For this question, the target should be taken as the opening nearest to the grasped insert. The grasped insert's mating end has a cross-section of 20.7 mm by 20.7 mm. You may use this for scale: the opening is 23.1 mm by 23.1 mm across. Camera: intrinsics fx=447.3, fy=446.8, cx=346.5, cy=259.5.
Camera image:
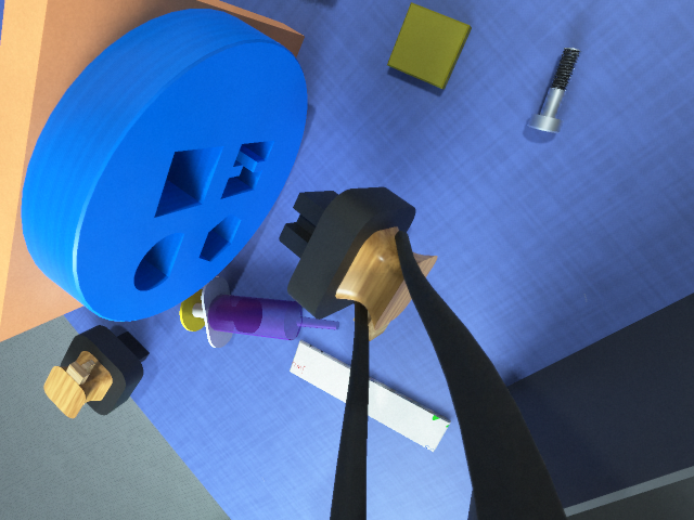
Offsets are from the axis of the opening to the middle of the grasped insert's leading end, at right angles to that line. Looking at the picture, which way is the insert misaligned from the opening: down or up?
Down
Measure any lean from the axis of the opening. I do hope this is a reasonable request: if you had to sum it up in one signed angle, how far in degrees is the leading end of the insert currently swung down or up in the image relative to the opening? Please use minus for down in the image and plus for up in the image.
+4°
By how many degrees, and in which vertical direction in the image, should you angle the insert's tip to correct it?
4° down
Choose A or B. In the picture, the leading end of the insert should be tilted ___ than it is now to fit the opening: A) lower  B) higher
A
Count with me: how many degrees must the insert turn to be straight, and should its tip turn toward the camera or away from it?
11 degrees, toward the camera.
